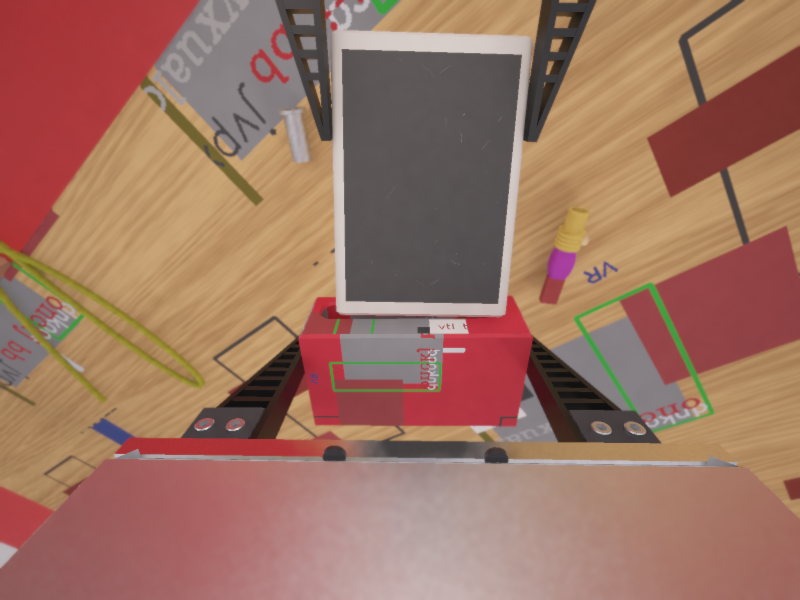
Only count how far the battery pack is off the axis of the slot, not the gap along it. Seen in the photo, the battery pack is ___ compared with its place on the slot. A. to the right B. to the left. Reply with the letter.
A
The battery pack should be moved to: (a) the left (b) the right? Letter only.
a
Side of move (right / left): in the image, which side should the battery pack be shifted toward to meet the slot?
Left
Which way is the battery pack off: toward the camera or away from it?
Toward the camera, 6.5 mm.
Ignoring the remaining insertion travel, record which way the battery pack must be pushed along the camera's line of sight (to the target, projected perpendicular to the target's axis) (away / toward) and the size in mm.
Away, 6.5 mm
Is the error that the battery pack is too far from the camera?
No
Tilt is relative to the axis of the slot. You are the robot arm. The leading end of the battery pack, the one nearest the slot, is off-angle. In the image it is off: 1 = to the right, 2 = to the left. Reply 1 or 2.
2
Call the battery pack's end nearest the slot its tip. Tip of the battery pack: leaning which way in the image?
Left
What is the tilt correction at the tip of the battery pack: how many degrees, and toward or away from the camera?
15° away from the camera
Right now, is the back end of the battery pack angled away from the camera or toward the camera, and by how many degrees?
Away from the camera, 15 degrees
